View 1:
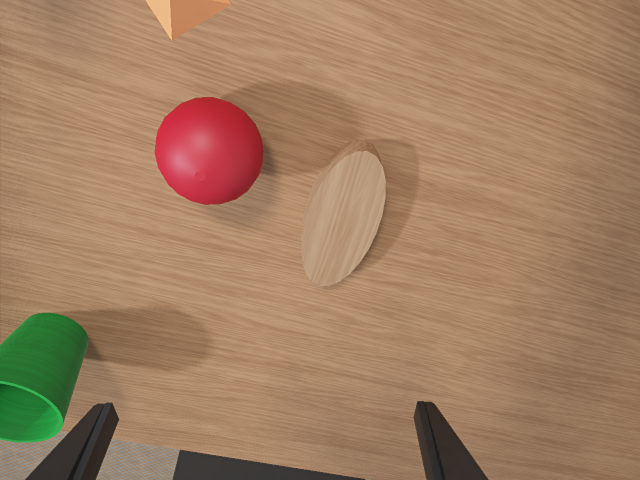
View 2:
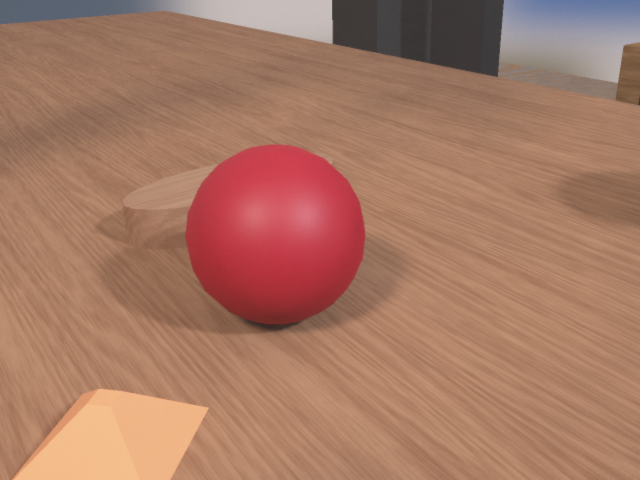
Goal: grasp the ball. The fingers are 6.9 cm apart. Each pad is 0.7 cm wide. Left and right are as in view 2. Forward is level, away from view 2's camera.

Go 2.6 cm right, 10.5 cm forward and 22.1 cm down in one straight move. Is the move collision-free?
No.
